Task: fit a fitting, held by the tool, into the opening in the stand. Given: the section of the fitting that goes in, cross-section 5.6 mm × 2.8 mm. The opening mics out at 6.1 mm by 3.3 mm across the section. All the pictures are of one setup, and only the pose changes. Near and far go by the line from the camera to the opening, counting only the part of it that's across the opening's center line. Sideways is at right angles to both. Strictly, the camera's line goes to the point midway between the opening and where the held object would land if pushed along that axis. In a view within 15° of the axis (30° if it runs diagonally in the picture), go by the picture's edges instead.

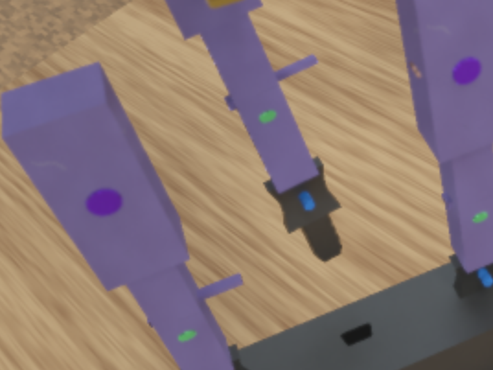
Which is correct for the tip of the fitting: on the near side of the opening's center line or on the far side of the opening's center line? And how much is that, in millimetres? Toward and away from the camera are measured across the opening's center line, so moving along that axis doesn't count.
far side, 8.0 mm
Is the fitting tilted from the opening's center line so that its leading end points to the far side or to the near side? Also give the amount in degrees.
near side, 11 degrees
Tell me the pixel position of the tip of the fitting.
(331, 255)
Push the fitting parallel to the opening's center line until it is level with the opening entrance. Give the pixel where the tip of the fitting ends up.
(346, 302)

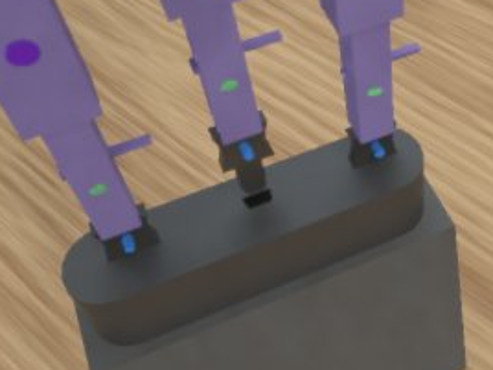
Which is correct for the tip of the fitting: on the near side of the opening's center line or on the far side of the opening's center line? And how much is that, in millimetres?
0.0 mm
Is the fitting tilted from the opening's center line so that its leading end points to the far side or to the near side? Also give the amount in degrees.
0 degrees
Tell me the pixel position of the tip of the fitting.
(255, 188)
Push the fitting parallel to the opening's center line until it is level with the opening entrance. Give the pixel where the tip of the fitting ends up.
(258, 199)

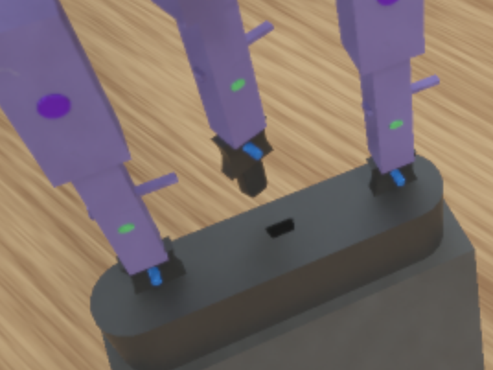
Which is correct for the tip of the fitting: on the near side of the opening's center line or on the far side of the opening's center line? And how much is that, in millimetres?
far side, 4.1 mm
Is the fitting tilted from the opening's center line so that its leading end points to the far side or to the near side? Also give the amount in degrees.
0 degrees
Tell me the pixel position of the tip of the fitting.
(256, 190)
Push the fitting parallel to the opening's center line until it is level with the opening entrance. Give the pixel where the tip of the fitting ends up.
(264, 216)

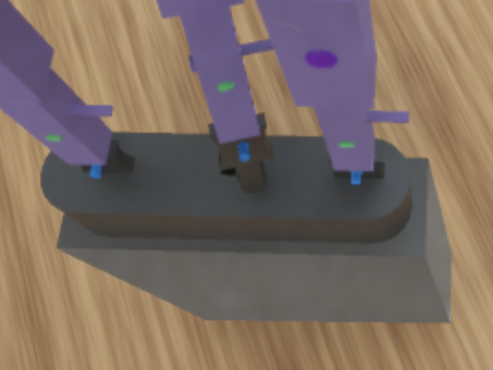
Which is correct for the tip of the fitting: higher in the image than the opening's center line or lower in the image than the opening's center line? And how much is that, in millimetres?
lower, 4.6 mm
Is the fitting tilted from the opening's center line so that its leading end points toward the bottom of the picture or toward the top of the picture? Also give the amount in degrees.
down, 17 degrees
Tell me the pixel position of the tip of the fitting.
(255, 188)
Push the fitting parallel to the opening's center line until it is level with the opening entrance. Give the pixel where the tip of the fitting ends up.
(256, 189)

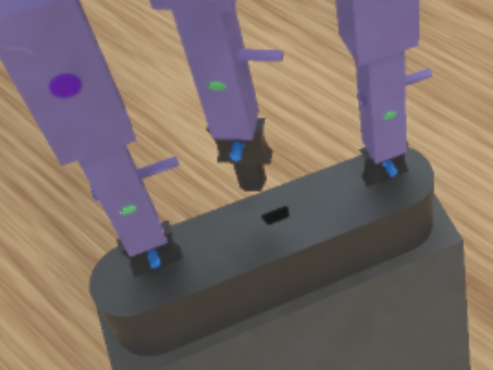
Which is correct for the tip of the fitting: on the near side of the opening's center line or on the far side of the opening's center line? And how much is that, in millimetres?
near side, 0.3 mm
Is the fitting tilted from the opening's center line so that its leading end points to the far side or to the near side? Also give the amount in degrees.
0 degrees
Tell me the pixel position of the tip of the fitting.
(253, 187)
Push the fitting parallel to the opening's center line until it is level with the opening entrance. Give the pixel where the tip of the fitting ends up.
(262, 220)
